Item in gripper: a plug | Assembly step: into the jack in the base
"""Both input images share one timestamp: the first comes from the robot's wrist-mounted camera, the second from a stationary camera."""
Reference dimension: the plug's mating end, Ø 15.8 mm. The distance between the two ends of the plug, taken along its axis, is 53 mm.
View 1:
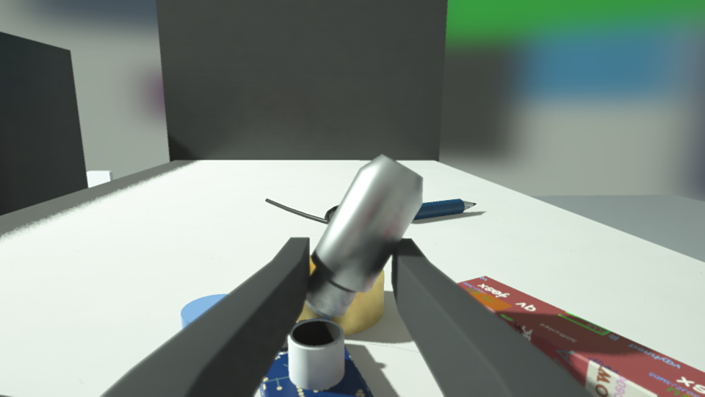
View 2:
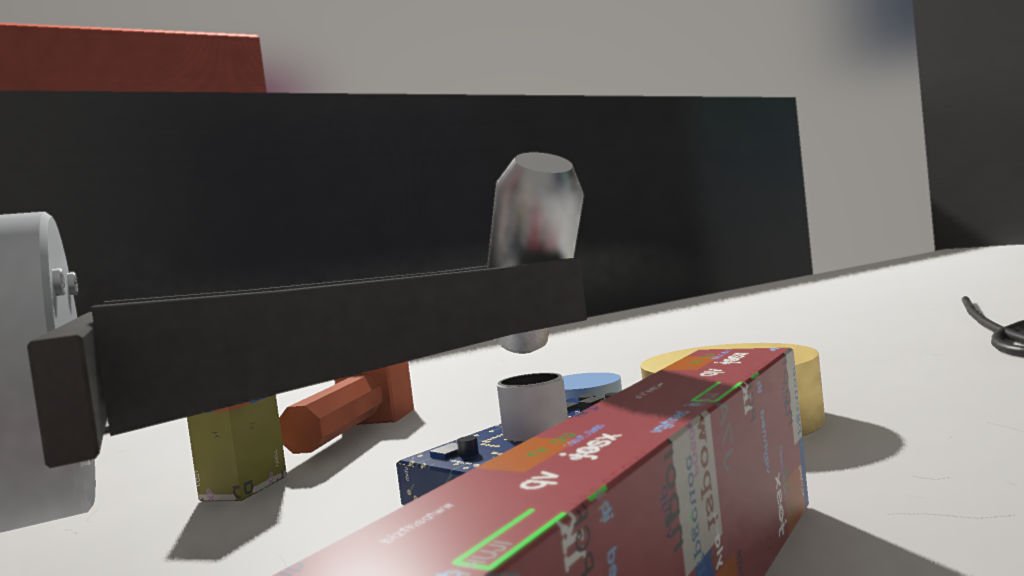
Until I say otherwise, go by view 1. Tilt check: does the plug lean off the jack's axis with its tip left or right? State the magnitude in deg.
Left, 28°
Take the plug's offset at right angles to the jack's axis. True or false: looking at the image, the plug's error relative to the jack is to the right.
True
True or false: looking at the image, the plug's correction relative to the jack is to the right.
False
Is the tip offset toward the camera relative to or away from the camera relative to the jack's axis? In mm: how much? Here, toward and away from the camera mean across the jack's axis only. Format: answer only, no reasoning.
Toward, 3 mm
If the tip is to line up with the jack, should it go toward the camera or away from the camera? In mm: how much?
Away, 3 mm
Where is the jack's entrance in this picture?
[316, 332]
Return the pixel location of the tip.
[320, 306]
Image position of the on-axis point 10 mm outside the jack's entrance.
[316, 305]
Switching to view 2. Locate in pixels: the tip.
[518, 342]
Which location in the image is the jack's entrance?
[529, 379]
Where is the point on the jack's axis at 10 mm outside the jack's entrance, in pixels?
[525, 344]
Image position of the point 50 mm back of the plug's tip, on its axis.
[542, 172]
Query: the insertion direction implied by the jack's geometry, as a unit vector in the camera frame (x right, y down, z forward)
[0.12, 0.99, 0.05]
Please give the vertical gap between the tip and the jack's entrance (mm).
11 mm
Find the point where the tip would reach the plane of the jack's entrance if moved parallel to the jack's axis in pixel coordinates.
[523, 381]
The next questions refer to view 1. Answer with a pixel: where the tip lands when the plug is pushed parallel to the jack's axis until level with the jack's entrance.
[320, 337]
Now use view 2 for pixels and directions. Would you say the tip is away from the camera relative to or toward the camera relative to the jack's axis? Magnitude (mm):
Toward, 3 mm
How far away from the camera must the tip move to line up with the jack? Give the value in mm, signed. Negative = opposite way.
+3
